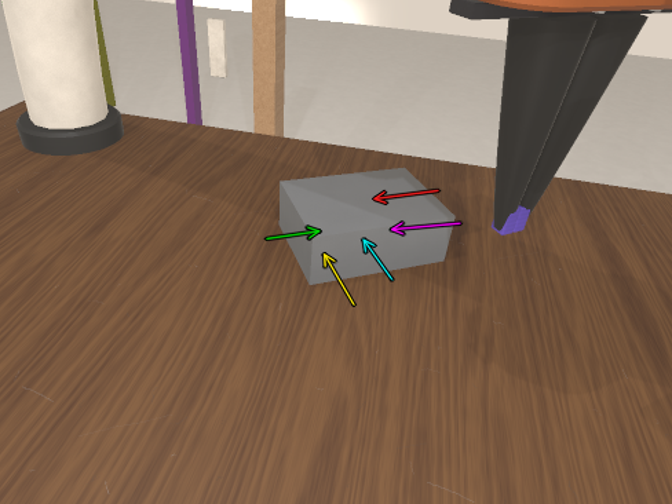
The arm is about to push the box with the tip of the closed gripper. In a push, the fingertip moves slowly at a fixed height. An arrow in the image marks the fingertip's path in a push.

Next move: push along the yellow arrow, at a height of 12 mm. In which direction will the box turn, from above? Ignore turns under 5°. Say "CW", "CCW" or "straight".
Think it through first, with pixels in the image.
The push goes from (354, 305) to (324, 254).
In the image, it goes mostly up.
The center of mass is at (361, 220). Projected to the push's height, it's at (360, 228).
The push's line passes left of the center of mass.
Pushing up, left of the center of mass, turns it clockwise.
Answer: CW
